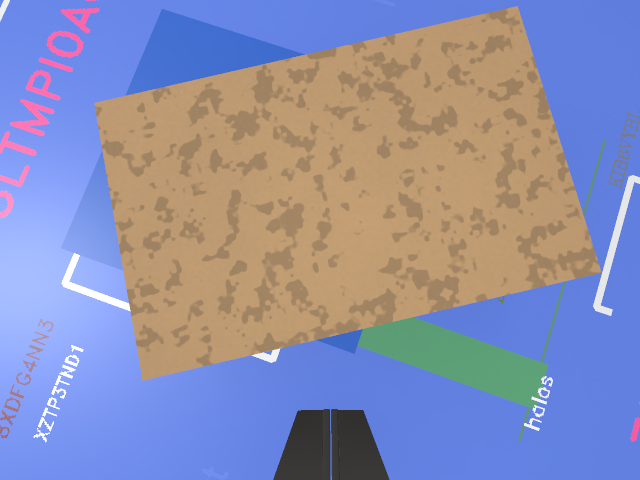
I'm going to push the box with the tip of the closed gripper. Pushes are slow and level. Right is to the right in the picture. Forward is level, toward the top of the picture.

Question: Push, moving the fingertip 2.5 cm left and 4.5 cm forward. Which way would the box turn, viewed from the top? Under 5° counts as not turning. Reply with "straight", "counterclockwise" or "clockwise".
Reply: clockwise
